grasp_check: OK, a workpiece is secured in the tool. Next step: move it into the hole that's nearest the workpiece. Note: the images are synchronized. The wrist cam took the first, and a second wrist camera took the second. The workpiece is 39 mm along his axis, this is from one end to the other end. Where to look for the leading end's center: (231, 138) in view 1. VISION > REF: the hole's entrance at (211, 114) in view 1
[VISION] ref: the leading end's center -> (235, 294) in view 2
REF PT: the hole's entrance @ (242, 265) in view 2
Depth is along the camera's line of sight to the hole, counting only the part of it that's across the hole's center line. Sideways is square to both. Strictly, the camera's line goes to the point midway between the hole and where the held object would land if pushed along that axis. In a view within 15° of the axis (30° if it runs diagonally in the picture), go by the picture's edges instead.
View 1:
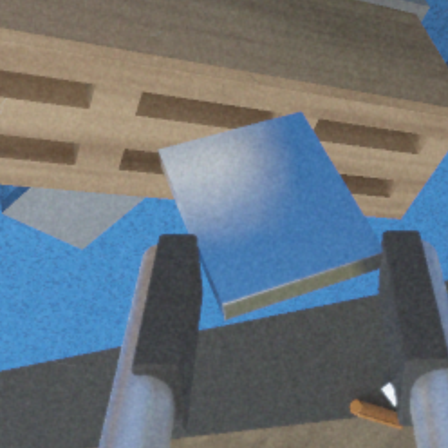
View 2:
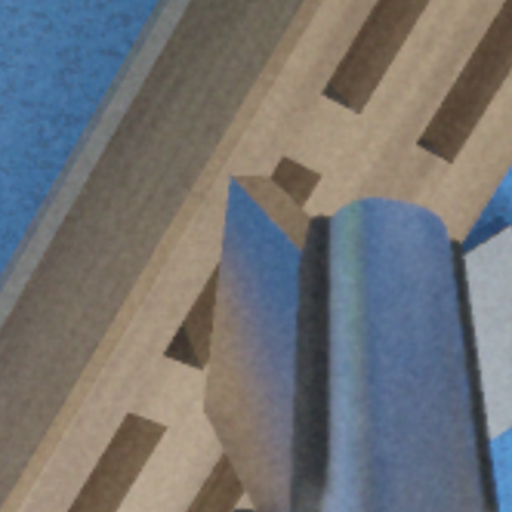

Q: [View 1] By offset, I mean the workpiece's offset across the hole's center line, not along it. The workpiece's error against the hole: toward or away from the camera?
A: Toward
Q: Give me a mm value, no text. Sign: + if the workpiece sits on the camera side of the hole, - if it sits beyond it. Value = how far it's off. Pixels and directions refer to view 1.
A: 3.9
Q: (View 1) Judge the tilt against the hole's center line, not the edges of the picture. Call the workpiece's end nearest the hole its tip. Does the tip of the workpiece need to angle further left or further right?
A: Further right
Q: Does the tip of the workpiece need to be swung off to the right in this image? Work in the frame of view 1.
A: Yes.
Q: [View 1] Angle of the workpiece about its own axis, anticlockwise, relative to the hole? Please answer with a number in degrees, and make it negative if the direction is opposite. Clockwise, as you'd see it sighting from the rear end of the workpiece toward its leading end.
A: 23
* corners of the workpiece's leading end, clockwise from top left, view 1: (157, 149), (301, 110), (301, 128), (161, 166)
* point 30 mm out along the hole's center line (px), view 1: (242, 218)
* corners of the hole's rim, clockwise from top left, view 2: (283, 155), (323, 175), (202, 371), (162, 355)
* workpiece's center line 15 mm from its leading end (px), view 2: (267, 340)
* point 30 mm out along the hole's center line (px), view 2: (305, 382)
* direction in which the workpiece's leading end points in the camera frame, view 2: [-0.31, -0.24, 0.92]
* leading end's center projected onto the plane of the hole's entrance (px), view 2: (212, 250)
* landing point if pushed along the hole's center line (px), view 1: (218, 97)
